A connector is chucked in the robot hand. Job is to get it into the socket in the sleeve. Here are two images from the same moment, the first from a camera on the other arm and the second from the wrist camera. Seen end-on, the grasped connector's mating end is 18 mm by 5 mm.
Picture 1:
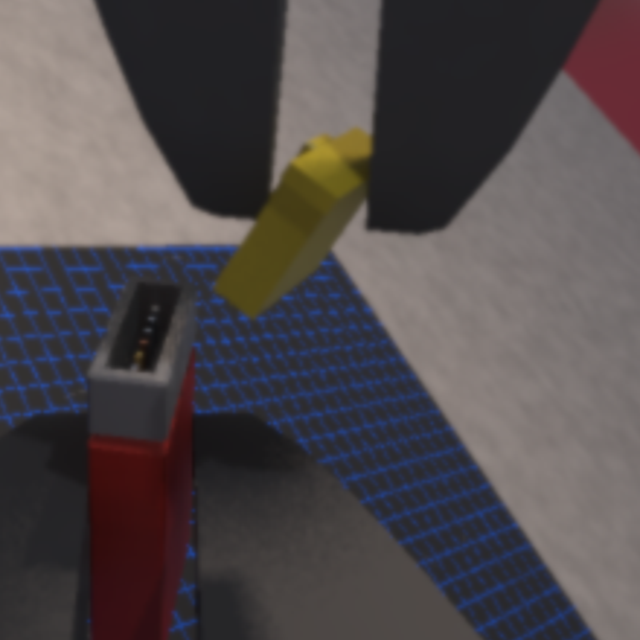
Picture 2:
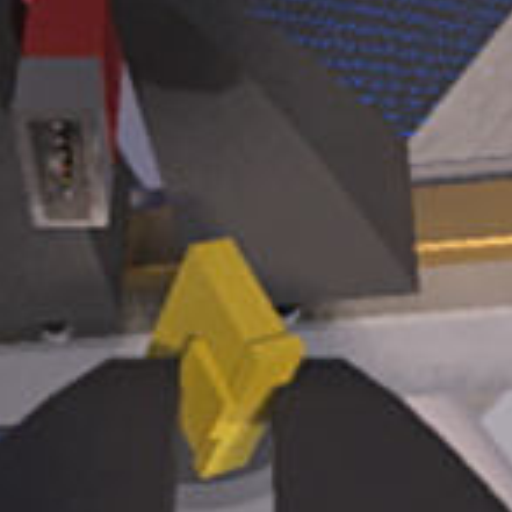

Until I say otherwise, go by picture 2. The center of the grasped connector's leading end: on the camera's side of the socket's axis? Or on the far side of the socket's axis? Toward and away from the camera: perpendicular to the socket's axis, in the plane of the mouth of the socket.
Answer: Far side
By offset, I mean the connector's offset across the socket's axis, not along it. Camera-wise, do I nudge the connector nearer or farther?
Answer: nearer
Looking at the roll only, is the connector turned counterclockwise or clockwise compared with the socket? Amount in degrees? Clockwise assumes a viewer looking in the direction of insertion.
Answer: Clockwise, 20°
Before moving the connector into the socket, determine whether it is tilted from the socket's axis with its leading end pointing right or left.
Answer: Left
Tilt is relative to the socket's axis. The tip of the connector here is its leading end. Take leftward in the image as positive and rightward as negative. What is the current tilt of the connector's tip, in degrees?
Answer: 27°
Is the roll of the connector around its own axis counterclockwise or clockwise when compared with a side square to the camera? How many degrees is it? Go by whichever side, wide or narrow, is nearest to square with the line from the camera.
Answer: Clockwise, 34°
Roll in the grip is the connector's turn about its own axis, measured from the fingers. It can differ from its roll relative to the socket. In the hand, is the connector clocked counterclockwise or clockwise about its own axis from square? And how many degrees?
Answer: Clockwise, 20°
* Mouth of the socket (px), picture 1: [145, 324]
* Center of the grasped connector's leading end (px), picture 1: [266, 279]
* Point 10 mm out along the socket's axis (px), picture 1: [146, 246]
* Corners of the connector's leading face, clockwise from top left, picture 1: [210, 289], [280, 242], [316, 270], [250, 322]
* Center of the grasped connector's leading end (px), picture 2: [185, 295]
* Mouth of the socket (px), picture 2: [61, 172]
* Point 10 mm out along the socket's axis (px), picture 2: [51, 249]
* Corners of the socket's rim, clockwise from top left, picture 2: [26, 119], [79, 119], [93, 221], [45, 220]
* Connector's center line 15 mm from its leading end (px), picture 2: [248, 409]
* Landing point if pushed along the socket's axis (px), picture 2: [189, 209]
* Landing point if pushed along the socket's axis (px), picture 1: [262, 372]
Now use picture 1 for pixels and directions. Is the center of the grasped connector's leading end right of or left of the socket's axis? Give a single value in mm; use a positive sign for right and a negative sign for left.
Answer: 13
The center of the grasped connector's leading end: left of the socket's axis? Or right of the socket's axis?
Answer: Right
